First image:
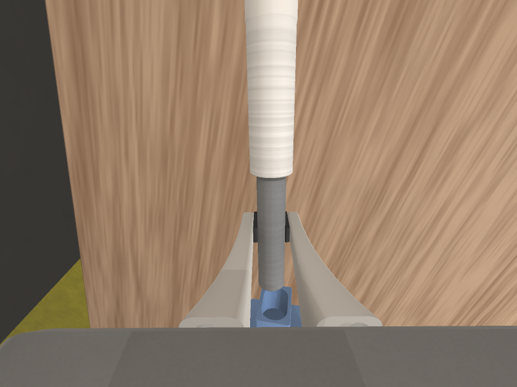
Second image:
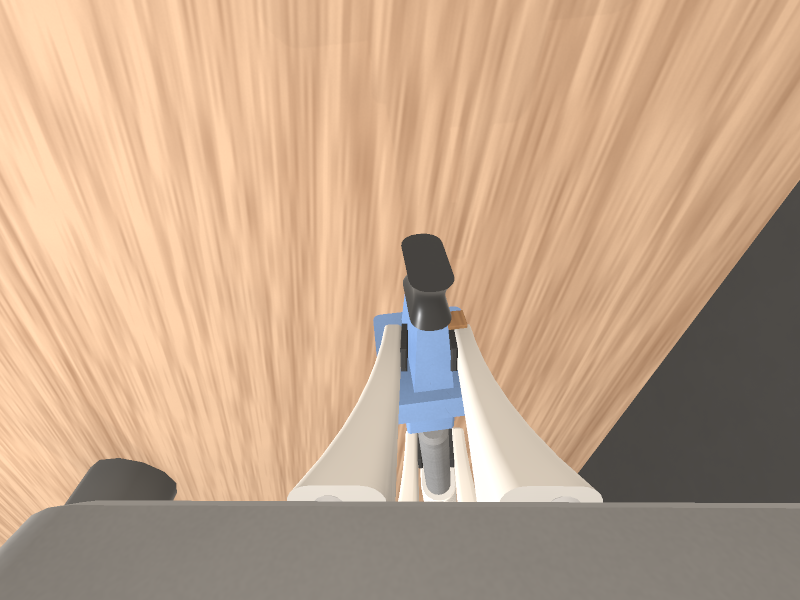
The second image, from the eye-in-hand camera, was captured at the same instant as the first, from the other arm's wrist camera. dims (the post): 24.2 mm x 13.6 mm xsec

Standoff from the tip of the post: 16.0 mm

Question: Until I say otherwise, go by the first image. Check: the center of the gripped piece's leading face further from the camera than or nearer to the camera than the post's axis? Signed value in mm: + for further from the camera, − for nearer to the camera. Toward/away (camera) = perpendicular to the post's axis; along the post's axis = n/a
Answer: -0.4

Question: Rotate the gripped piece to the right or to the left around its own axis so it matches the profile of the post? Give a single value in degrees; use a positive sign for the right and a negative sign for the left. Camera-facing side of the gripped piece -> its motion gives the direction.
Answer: +8
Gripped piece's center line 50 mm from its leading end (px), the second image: (425, 315)
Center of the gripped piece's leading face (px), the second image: (424, 399)
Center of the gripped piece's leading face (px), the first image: (275, 302)
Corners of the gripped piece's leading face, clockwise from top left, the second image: (398, 374), (439, 369), (454, 428), (407, 434)

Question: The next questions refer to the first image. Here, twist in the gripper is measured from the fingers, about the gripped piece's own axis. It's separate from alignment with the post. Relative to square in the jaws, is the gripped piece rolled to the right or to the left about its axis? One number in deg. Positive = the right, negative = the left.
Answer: -8
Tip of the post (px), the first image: (270, 278)
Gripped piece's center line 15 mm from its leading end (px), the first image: (273, 321)
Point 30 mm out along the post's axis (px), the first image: (271, 320)
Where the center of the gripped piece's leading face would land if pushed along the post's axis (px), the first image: (275, 279)
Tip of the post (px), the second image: (432, 417)
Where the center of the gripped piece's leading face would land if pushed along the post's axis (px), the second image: (427, 418)

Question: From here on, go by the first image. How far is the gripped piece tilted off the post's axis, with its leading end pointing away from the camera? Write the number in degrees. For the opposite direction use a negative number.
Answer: -2

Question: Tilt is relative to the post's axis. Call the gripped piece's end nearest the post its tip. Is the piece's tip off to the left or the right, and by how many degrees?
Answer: The right, 4°

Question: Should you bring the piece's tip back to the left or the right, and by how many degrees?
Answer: The left, 4°

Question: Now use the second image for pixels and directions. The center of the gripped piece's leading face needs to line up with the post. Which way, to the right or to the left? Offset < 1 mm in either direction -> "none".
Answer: Right

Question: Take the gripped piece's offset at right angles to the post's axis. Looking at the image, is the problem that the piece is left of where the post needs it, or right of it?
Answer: It's left of it.
